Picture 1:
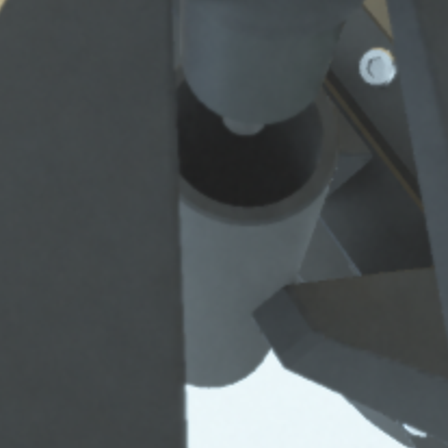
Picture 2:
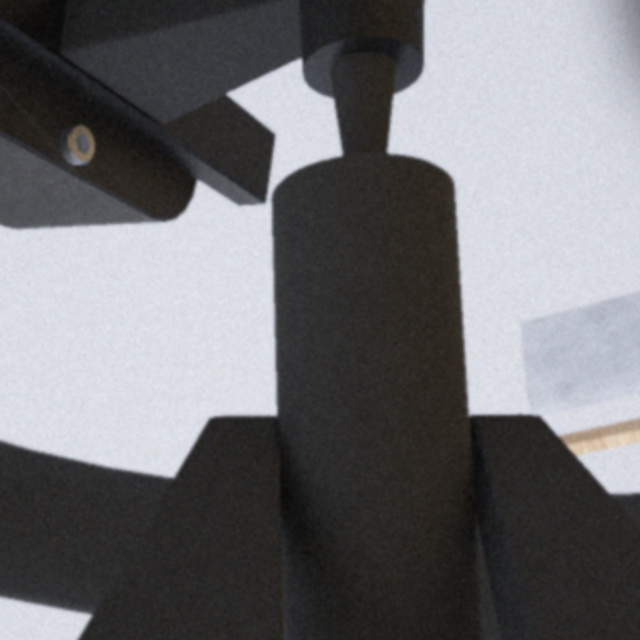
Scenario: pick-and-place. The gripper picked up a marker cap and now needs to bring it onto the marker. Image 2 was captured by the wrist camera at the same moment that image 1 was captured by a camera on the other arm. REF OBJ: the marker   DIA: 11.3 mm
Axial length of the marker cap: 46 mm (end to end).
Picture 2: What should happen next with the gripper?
It's lined up and straight, so guide it straight on.
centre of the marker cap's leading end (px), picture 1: x=243, y=129
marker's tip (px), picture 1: x=244, y=114
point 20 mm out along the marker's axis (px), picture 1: x=227, y=216
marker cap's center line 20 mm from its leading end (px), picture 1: x=224, y=225
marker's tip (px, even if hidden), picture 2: x=365, y=169
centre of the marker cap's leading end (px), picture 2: x=362, y=192
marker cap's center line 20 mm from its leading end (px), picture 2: x=372, y=432
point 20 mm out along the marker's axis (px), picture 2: x=371, y=407
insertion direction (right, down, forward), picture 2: [0.00, -0.98, 0.18]
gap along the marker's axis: 2 mm
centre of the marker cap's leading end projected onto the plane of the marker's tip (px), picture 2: x=361, y=169
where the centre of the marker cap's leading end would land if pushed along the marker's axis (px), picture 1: x=245, y=118
